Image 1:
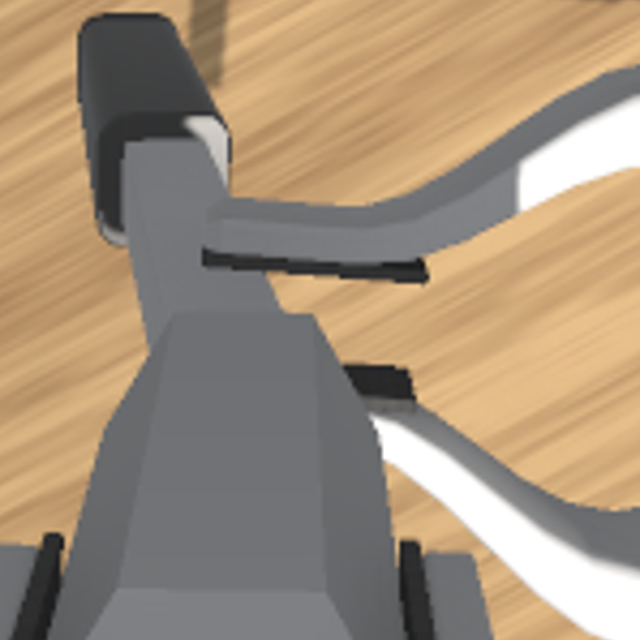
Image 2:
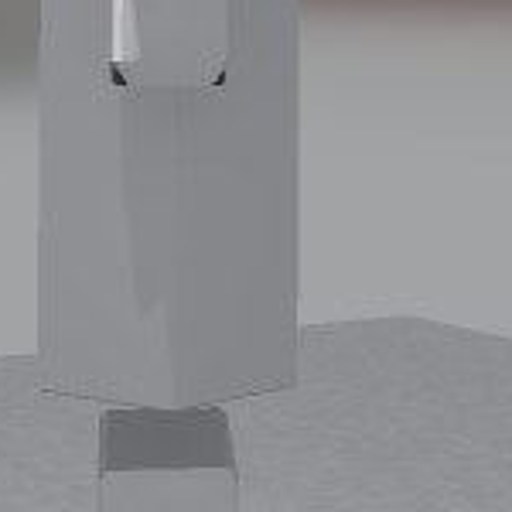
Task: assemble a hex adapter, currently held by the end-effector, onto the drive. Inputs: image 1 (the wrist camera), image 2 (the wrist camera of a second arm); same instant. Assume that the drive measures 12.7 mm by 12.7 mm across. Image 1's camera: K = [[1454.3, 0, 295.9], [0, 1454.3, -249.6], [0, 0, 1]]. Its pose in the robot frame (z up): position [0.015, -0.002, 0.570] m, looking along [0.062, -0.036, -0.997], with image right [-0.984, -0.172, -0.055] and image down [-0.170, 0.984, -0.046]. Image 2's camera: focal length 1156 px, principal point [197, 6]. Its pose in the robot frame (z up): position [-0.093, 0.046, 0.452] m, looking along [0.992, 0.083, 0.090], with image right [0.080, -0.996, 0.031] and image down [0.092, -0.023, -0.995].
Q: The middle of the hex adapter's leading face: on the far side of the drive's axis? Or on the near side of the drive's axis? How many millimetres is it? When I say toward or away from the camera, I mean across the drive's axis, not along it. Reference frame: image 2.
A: 0.1 mm to the far side

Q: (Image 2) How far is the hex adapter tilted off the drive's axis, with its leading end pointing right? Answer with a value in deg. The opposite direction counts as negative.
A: 0

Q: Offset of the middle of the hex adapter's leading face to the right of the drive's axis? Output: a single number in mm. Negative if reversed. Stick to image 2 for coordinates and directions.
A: -0.1

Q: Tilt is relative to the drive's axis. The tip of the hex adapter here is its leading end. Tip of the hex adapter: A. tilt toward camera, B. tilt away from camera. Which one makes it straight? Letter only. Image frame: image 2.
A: B

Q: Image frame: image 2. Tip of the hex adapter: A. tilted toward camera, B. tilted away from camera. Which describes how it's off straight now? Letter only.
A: A
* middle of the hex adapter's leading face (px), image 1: [241, 430]
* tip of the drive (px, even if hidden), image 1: [233, 398]
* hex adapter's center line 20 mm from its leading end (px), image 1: [234, 540]
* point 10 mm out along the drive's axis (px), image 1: [248, 444]
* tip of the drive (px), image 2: [165, 437]
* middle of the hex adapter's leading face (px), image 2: [165, 368]
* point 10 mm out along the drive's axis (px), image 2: [166, 337]
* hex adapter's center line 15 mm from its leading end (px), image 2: [165, 207]
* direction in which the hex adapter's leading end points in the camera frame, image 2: [-0.01, 1.00, -0.03]
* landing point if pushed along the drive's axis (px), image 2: [164, 436]
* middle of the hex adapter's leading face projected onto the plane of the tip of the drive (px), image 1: [232, 399]
